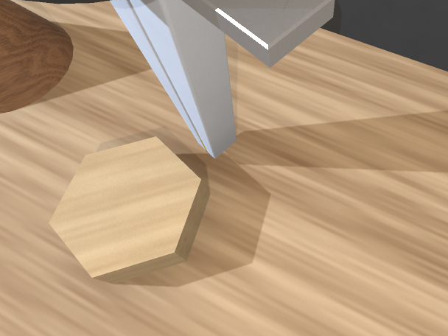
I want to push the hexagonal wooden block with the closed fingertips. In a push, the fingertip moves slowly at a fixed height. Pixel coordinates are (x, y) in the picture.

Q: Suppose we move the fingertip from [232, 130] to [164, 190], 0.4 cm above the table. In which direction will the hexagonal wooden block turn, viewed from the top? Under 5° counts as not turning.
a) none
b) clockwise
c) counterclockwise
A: a
